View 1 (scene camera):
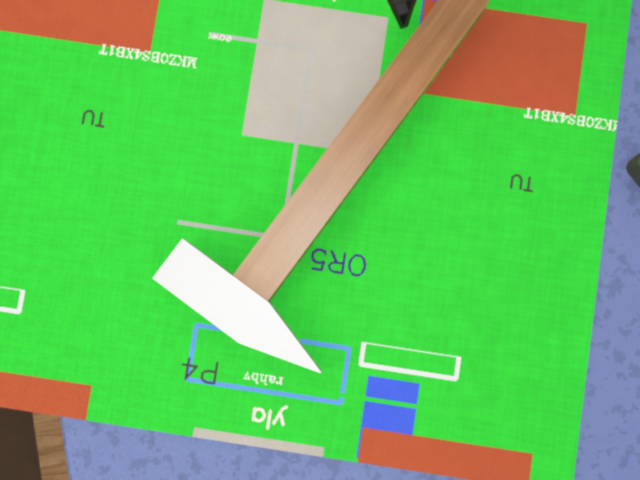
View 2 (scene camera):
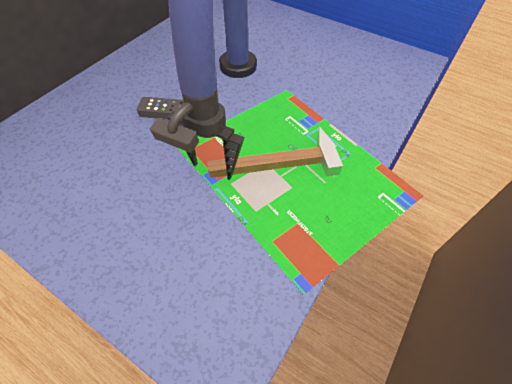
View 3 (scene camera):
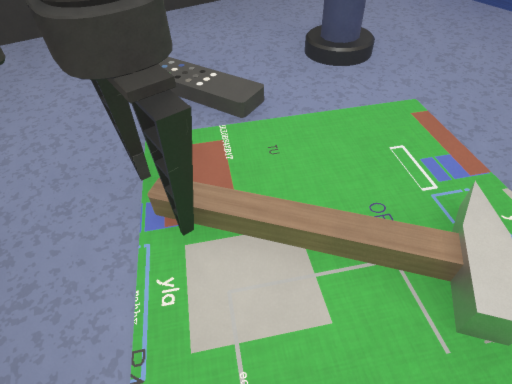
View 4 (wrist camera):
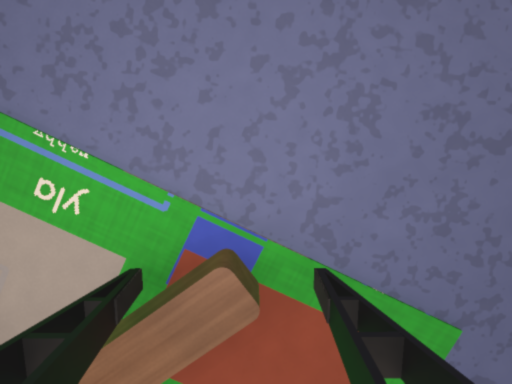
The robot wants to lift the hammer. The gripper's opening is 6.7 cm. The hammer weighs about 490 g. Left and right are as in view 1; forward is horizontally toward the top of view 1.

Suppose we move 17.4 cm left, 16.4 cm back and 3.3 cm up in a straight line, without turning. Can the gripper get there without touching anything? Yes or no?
No
